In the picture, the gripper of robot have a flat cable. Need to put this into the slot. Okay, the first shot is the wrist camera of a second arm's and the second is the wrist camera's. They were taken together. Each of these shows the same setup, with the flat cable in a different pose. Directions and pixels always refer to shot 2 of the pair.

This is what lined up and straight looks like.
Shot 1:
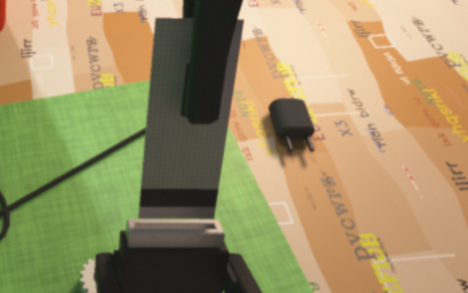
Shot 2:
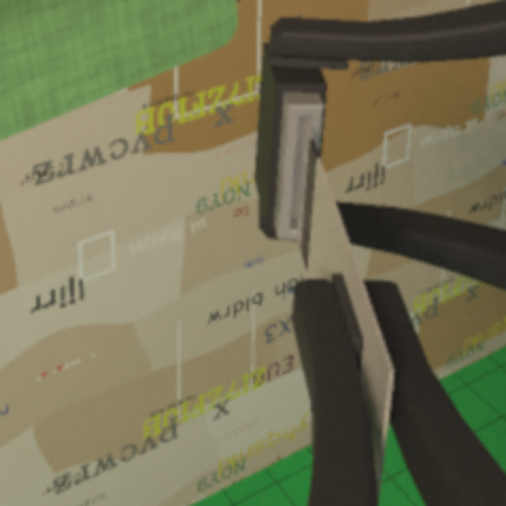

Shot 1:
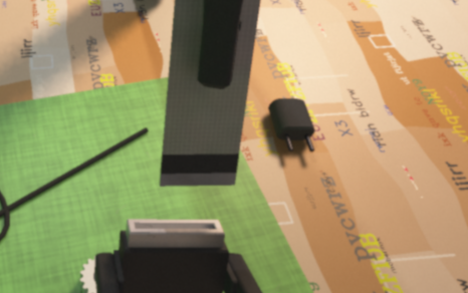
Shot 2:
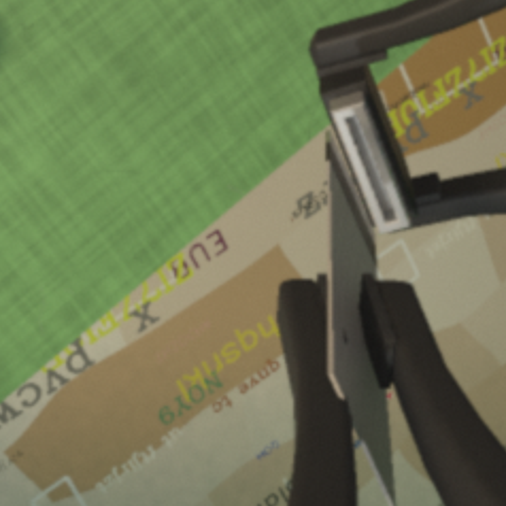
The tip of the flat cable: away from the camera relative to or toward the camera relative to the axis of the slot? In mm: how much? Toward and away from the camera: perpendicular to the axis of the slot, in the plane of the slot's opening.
toward, 4.9 mm
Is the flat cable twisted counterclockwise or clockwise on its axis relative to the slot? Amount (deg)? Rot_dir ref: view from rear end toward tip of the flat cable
counterclockwise, 2 degrees
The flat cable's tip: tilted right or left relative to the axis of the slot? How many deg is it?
right, 2 degrees

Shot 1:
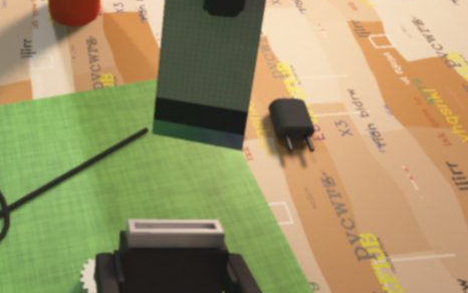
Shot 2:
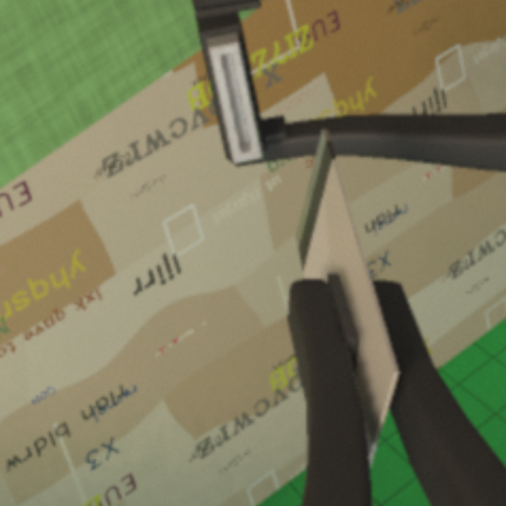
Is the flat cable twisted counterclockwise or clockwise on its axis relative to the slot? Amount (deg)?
clockwise, 22 degrees
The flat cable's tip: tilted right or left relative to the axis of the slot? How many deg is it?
right, 2 degrees

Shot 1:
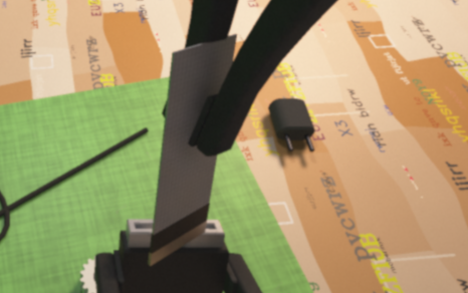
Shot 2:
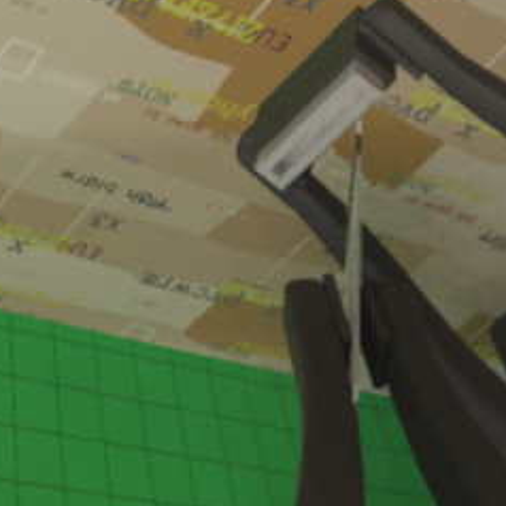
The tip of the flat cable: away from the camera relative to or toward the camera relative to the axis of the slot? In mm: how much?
away, 6.5 mm
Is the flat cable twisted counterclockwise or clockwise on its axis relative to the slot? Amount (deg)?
counterclockwise, 36 degrees
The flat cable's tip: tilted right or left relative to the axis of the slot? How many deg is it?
left, 2 degrees

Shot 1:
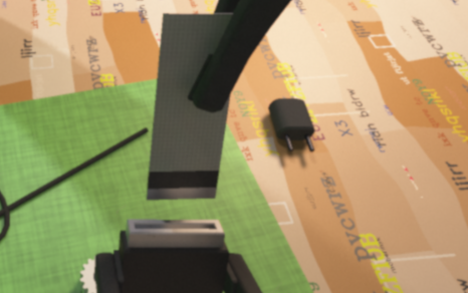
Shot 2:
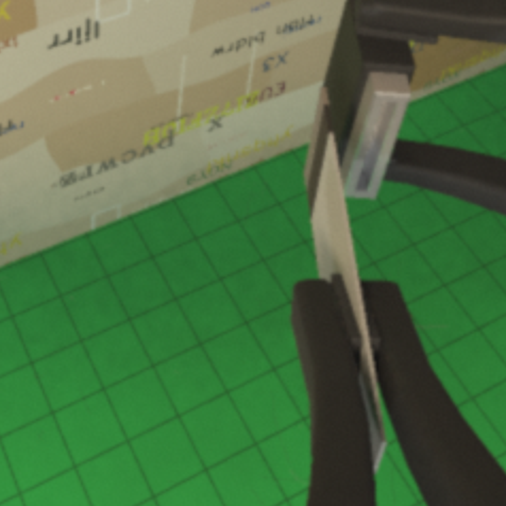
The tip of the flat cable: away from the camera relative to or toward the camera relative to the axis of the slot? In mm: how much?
toward, 7.8 mm
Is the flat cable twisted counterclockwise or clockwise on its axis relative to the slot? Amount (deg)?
counterclockwise, 3 degrees
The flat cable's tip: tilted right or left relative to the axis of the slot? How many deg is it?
0 degrees
